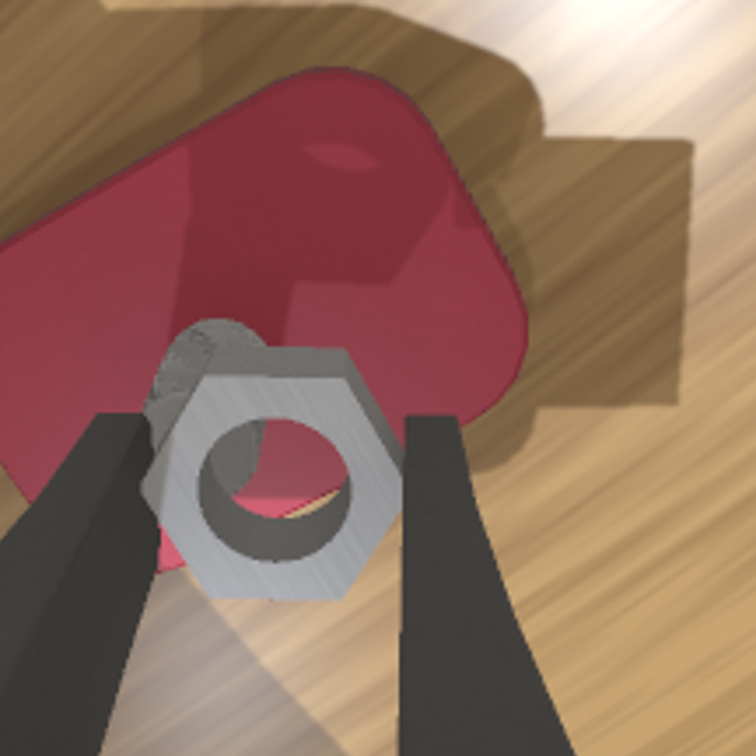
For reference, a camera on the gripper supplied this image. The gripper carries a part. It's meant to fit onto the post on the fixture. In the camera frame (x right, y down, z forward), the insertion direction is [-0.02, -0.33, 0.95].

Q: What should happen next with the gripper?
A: Tilt the part's tail end 7° away from the viewer, pivoting on its leading end. Move the part 6 mm to the left and 3 mm away from the viewer. Then slide it straight on.
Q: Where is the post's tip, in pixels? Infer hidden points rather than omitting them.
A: x=194, y=450
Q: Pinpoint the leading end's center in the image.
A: x=280, y=451
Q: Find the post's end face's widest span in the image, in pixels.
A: 127
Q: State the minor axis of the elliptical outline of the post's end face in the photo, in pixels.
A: 113
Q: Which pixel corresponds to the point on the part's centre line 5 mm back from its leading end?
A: x=276, y=474
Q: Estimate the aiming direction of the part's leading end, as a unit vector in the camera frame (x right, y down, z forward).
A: [-0.05, -0.22, 0.97]
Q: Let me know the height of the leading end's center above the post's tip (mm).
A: 2
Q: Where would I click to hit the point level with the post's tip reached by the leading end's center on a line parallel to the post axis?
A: x=282, y=439
